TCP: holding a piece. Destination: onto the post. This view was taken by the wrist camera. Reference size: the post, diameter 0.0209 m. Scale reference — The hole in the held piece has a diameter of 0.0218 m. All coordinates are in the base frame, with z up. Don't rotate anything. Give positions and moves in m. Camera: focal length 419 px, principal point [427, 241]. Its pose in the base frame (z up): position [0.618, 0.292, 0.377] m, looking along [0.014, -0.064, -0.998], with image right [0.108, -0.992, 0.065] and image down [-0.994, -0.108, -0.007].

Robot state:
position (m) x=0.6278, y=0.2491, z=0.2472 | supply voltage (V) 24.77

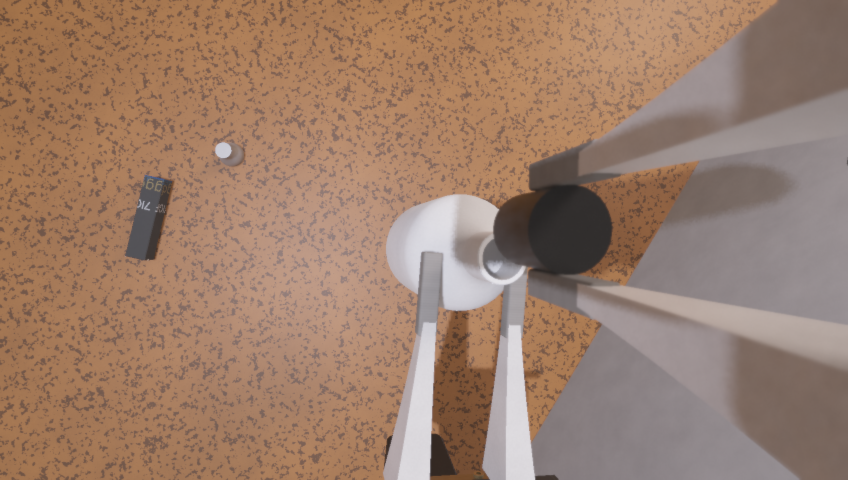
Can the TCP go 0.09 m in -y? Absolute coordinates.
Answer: x=0.6278, y=0.1591, z=0.2472
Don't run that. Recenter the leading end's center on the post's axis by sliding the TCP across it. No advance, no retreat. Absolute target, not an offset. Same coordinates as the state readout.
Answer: x=0.6173, y=0.2475, z=0.2469
